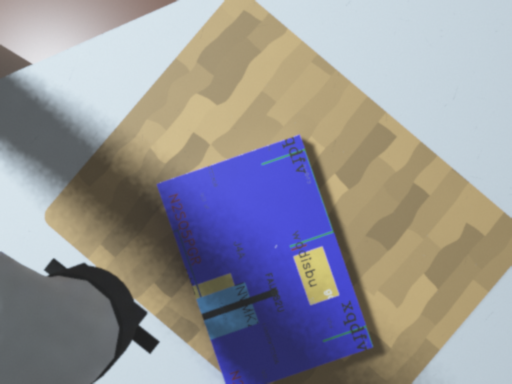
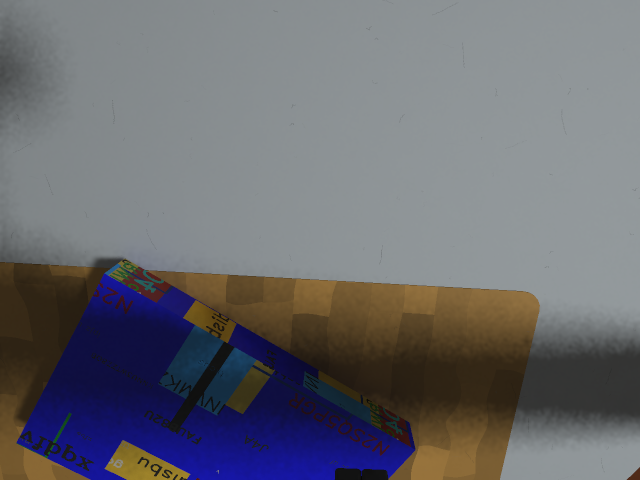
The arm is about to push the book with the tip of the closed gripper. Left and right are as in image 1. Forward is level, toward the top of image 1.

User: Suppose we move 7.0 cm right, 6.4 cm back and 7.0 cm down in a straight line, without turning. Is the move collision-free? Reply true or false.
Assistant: true
